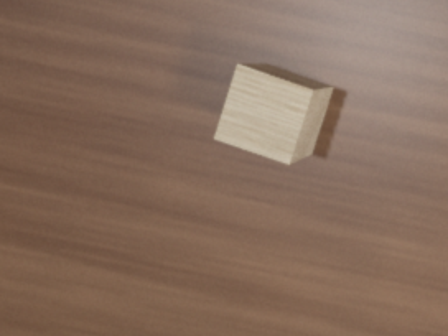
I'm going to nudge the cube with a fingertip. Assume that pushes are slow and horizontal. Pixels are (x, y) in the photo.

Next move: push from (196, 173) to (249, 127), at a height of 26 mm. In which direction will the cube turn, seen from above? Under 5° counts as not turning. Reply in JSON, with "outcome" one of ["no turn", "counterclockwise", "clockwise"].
{"outcome": "clockwise"}
